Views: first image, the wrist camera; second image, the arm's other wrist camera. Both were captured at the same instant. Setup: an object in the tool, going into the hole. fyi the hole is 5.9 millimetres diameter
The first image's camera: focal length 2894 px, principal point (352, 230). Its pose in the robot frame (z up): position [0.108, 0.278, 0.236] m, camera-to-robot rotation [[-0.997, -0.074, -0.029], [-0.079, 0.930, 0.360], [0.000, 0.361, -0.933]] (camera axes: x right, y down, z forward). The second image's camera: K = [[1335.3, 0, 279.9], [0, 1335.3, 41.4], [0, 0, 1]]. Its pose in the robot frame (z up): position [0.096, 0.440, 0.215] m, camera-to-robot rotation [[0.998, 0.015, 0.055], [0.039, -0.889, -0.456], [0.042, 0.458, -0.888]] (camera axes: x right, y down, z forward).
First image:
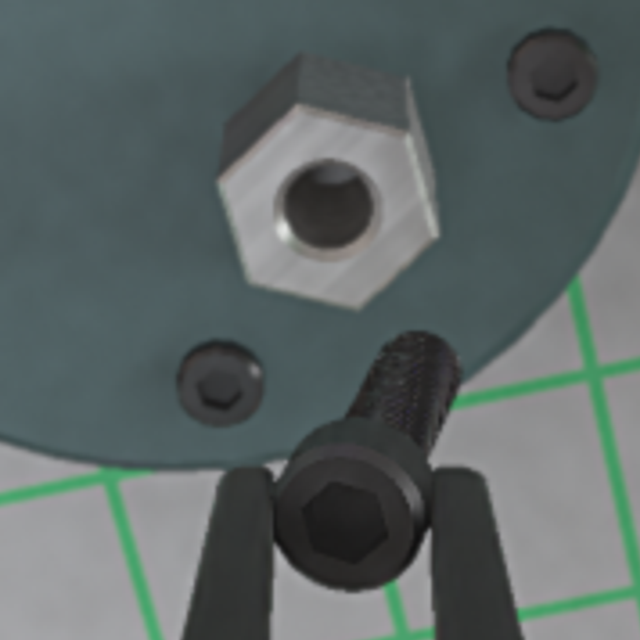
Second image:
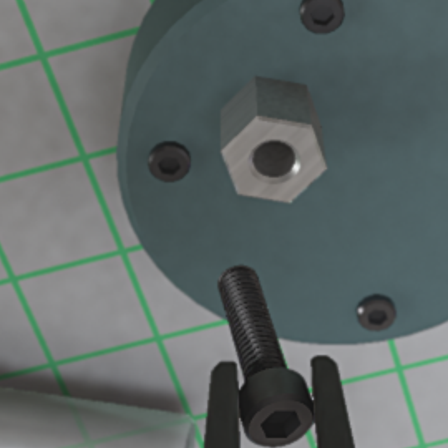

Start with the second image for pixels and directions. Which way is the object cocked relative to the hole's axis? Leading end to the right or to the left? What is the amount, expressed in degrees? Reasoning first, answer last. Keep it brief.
Leading end at (237, 280)
20 mm back along its center line: (275, 405)
If it were straight, that would be at (239, 398)
The difference has a component of 34.9 px to the right
At about 9.58 px/mm, that's 34.9 / 9.58 = 3.6 mm
Its rear end leans asin(3.6 / 20) = 10° that way, so its leading end points to the left
=> Left, 10 degrees
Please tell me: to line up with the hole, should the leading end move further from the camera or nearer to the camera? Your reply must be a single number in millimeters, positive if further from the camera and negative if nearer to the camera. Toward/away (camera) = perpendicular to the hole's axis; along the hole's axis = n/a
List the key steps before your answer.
The second image: leading end at (237, 280), hole at (274, 161)
The first image: leading end at (419, 370), hole at (328, 211)
Let g be the gap along the axis, d the offset away from the second image's camera, and s the offset to the right in the second image
s ≈ -5.3 mm
In the second image it looks 13.5 mm out along the axis: 0.54 g + 0.84 d + 0.02 s = 13.5
In the first image it looks 8.7 mm out along the axis: 0.35 g - 0.93 d + 0.01 s = 8.7
Solving: g = 25.1 mm, d = 0.0 mm
=> 0.0
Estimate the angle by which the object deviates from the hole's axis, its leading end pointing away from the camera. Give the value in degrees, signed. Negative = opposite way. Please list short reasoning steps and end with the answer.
Leading end at (237, 280)
20 mm back along its center line: (275, 405)
If it were straight, that would be at (239, 398)
The difference has a component of 11.4 px further from the camera
At about 7.33 px/mm, that's 11.4 / 7.33 = 1.6 mm
Its rear end leans asin(1.6 / 20) = 5° that way, so its leading end points nearer to the camera
=> -5
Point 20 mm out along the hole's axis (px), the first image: (325, 334)
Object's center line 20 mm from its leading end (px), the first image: (354, 502)
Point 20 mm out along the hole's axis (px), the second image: (280, 250)
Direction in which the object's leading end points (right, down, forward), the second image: [-0.22, -0.51, 0.83]
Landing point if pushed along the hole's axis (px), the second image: (234, 164)
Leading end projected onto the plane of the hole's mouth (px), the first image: (411, 210)
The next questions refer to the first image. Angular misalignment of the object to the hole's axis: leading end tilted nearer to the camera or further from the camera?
Further
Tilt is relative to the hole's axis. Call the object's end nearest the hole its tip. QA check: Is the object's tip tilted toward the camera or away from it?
The tip is tilted 5° away from the camera.
